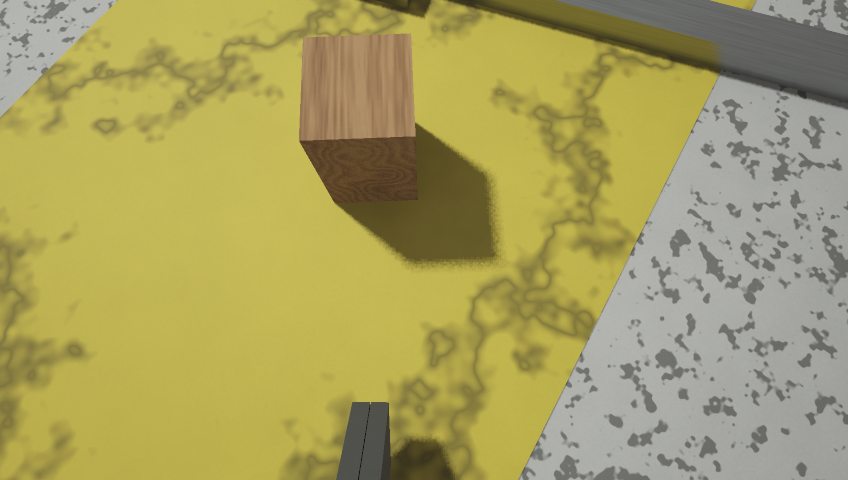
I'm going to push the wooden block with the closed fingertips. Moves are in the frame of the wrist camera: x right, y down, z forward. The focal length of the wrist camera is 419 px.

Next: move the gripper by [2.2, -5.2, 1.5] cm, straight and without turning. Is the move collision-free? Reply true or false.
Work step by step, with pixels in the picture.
Path of the gripper's tip: [372, 430] to [454, 225]
Height above the table: 1.4 cm to 1.4 cm
Nothing is in the way.
Answer: true

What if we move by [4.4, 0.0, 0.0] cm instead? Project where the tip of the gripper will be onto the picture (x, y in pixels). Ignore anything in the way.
[546, 430]

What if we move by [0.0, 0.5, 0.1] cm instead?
[373, 450]

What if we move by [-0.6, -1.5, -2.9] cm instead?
[321, 423]
